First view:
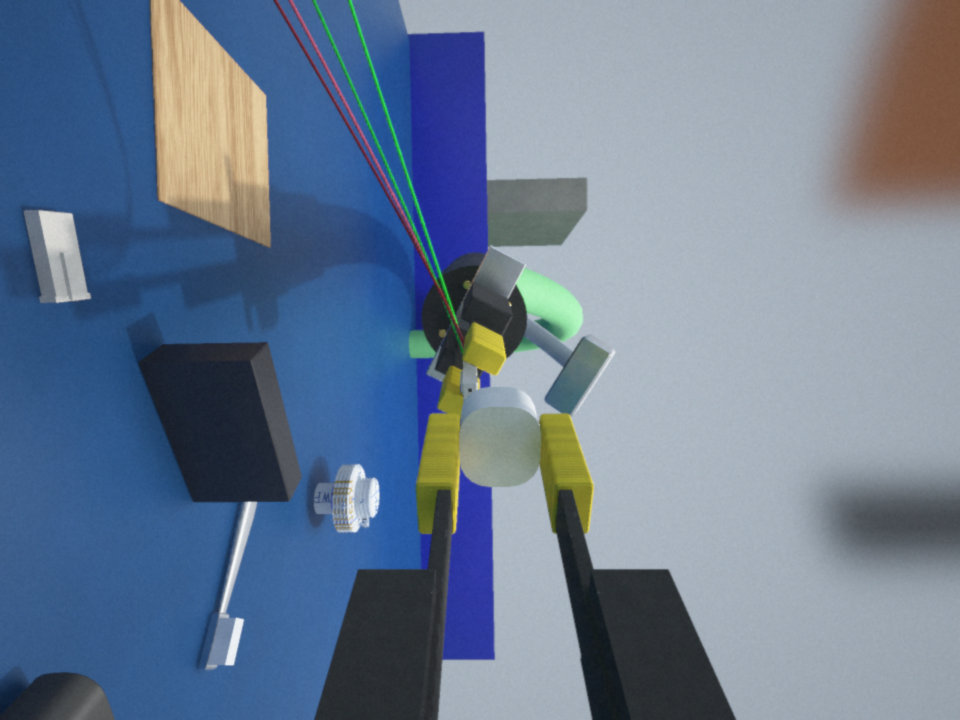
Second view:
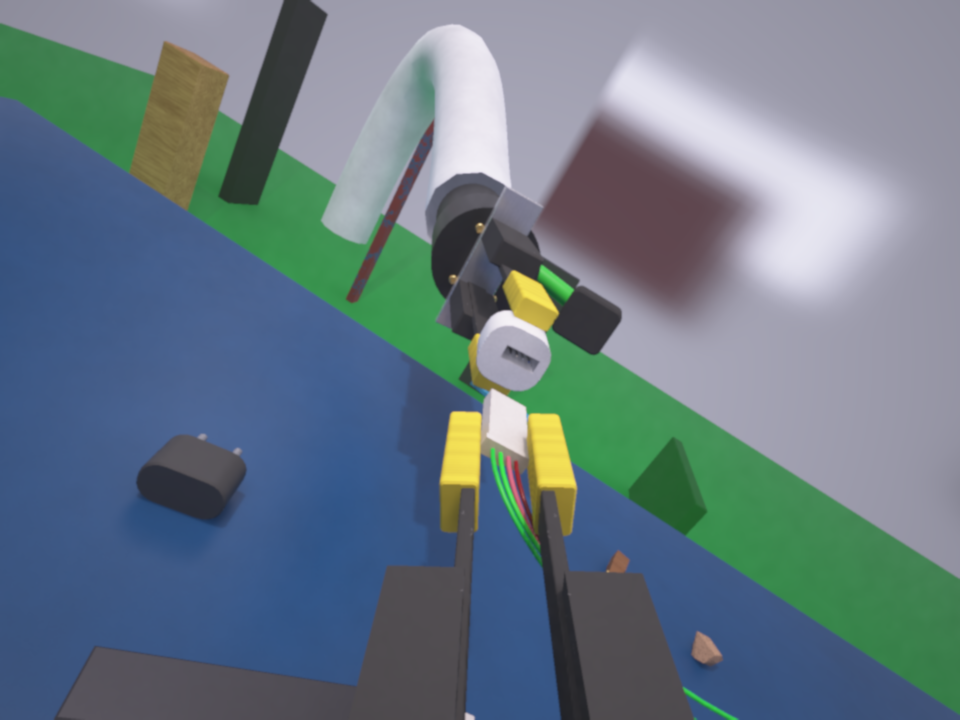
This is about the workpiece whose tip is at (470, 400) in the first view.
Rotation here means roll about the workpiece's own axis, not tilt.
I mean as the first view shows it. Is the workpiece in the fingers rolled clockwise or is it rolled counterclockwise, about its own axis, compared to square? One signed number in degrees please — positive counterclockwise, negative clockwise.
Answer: 30
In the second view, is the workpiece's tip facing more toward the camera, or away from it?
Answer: Away
